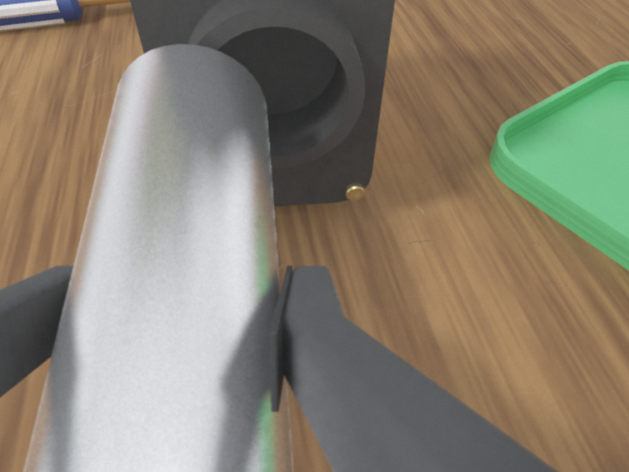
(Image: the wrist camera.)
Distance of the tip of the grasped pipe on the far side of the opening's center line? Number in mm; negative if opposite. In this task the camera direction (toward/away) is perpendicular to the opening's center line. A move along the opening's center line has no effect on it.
4
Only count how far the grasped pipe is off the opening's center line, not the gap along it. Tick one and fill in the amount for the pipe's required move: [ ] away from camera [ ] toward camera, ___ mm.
Toward camera, 4 mm
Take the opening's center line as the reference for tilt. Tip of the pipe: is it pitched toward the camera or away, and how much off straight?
Toward, 2°
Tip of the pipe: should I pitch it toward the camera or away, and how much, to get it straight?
Away, 2°
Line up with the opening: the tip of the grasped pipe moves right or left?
right
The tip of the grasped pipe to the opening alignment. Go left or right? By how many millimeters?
21 mm right
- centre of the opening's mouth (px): (275, 98)
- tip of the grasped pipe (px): (193, 112)
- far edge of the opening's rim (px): (271, 156)
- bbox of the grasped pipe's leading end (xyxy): [116, 44, 266, 166]
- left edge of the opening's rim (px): (200, 95)
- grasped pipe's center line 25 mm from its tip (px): (188, 179)
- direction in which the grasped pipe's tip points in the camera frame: [-0.11, -0.77, 0.62]
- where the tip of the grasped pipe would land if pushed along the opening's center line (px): (194, 108)
